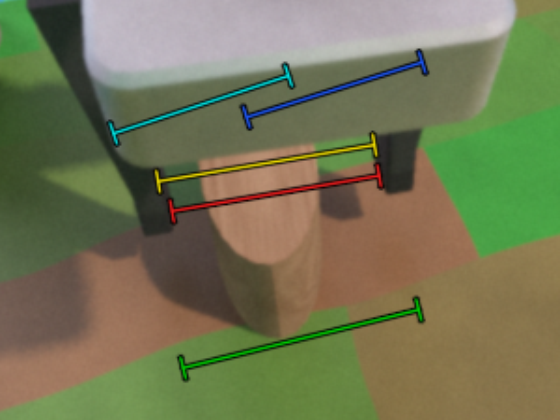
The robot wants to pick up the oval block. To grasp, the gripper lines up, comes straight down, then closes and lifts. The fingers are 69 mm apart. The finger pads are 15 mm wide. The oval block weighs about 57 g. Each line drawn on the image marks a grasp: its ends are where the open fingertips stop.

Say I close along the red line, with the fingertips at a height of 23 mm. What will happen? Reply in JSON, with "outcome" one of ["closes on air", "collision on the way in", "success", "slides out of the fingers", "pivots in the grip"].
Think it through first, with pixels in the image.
Open fingertips: (172, 211) and (379, 175)
Way in: clear.
The fingers overlap it by 19 mm from their tips.
Width at the pads: 35 mm
Once gripped, the pads press on it head-on.
Weight: about 57 g
Center of mass: (262, 198), 1 mm horizontally from the middle of where it's gripped
The pads can hold that.
Answer: {"outcome": "success"}
